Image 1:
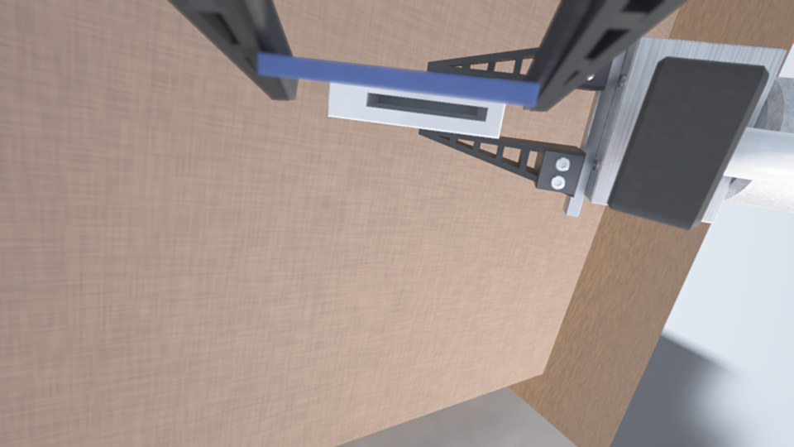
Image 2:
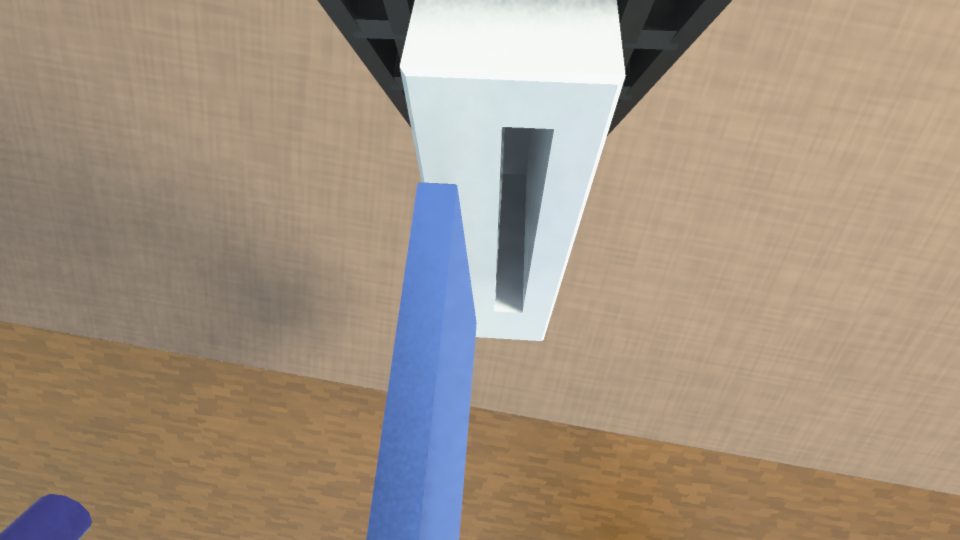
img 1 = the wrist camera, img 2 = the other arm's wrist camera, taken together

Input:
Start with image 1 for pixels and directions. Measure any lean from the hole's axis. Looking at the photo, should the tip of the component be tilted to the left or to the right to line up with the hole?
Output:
To the left.
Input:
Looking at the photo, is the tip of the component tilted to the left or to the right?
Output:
To the right.
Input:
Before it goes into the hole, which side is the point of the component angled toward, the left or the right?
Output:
It's angled toward the right.
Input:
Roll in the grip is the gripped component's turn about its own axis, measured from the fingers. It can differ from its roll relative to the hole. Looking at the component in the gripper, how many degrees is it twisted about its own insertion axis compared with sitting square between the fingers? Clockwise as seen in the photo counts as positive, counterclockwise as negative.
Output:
4°
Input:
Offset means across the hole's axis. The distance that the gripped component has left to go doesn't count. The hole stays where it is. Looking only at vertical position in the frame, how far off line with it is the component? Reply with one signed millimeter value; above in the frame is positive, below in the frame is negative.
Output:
+7.0 mm
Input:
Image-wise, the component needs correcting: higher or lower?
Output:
Lower
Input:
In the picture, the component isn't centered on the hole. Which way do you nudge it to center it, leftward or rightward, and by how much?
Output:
Leftward, 7.6 mm
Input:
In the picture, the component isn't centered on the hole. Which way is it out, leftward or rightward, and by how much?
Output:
Rightward, 7.6 mm
